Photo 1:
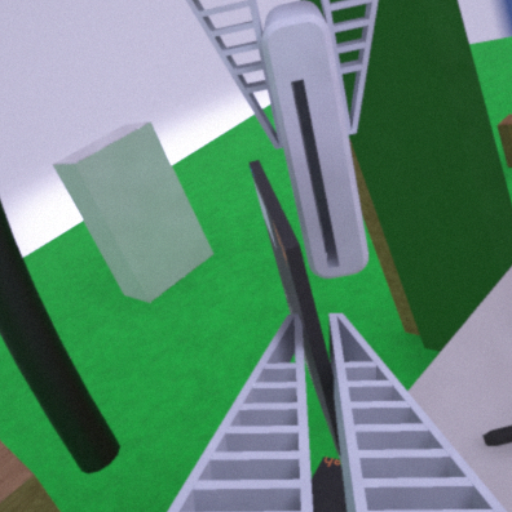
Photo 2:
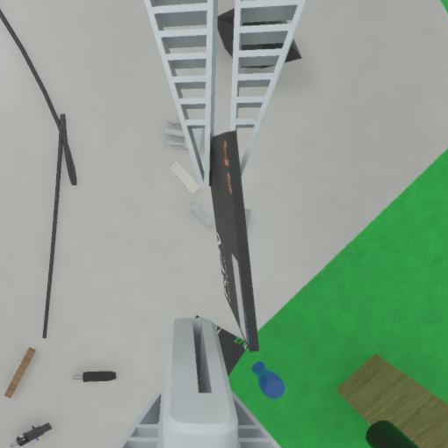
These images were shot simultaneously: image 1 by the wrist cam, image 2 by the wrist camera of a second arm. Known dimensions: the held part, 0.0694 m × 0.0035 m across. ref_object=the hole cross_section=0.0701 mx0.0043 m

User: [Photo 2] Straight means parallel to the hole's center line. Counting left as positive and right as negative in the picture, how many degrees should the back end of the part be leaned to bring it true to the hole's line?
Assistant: -9°
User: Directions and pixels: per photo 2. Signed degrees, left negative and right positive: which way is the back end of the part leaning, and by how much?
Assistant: -9°
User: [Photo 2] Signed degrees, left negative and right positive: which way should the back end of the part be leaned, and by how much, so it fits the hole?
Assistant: +9°
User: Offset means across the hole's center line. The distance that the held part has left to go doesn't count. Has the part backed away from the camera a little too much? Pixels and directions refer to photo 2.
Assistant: Yes
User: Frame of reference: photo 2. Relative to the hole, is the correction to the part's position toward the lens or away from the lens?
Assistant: Toward the lens
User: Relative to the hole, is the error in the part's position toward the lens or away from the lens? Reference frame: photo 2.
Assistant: Away from the lens
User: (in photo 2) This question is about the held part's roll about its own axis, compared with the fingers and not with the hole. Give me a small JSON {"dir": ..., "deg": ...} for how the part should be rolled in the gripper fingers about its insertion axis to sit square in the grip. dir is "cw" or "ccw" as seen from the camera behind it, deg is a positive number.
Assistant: {"dir": "cw", "deg": 12}
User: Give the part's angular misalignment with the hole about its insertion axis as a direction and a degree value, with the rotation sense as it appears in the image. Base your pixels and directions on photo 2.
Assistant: anticlockwise 2 deg
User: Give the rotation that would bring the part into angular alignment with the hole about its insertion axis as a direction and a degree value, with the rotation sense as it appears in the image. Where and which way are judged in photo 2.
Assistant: clockwise 2 deg
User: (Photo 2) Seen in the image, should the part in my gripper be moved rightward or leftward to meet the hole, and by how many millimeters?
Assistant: Leftward, 16 mm
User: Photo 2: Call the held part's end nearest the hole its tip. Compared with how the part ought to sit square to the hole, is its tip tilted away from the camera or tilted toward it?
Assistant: Away from the camera
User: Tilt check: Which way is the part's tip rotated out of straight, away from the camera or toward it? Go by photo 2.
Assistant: The tip is rotated 3° away from the camera.
